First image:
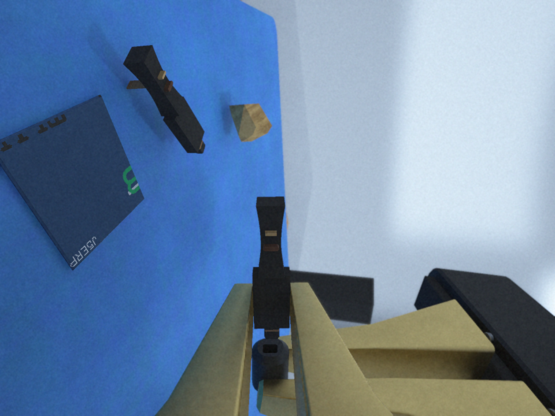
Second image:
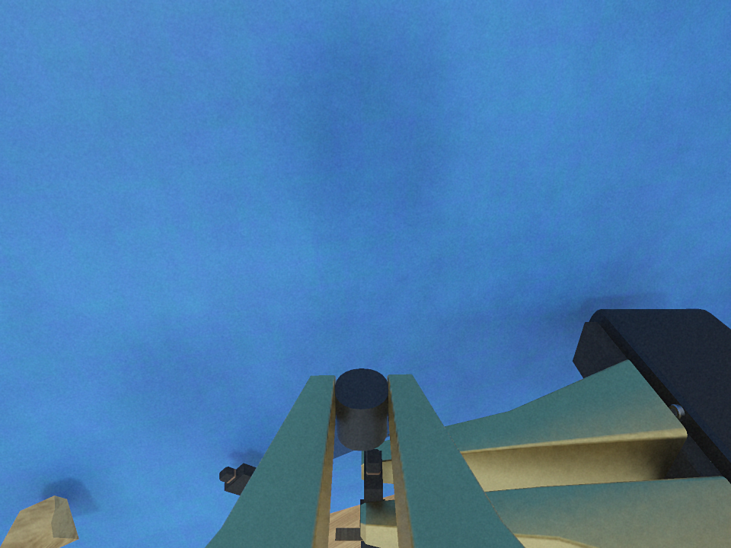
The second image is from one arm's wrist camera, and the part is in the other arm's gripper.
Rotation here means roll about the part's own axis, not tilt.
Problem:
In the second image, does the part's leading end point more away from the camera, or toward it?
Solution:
Toward
